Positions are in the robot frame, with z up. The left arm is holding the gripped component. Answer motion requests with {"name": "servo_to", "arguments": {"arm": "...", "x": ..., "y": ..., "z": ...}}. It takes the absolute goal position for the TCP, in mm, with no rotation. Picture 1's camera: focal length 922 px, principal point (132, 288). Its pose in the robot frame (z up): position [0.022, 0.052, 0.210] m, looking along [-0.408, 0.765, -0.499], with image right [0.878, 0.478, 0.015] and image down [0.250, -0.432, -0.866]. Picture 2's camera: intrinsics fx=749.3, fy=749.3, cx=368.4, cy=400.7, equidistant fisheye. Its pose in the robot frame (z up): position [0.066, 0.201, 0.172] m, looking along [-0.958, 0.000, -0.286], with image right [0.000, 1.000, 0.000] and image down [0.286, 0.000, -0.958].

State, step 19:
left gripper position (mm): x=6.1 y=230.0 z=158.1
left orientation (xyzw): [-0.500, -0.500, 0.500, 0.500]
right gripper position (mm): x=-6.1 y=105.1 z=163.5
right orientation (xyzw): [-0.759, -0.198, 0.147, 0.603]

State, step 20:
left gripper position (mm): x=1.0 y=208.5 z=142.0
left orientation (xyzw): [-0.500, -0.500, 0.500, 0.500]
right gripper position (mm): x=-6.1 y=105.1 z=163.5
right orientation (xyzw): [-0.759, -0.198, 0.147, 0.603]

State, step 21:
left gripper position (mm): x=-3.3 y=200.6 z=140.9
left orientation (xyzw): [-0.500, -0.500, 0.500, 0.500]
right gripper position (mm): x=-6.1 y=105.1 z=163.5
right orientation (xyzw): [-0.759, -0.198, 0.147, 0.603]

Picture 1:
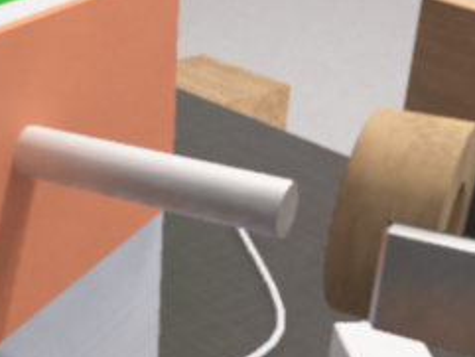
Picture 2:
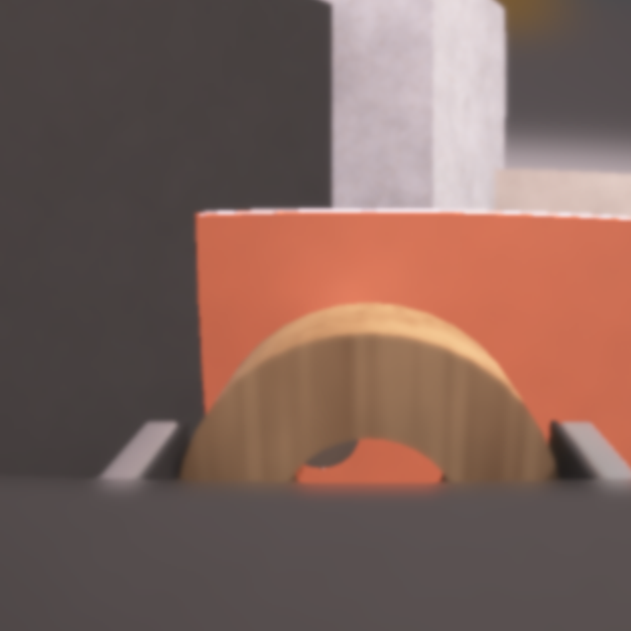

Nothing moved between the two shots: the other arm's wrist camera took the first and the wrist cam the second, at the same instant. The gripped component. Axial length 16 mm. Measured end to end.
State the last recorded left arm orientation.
[-0.500, -0.500, 0.500, 0.500]

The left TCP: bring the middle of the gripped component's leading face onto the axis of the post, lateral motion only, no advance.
{"name": "servo_to", "arguments": {"arm": "left", "x": -3.3, "y": 194.4, "z": 140.9}}
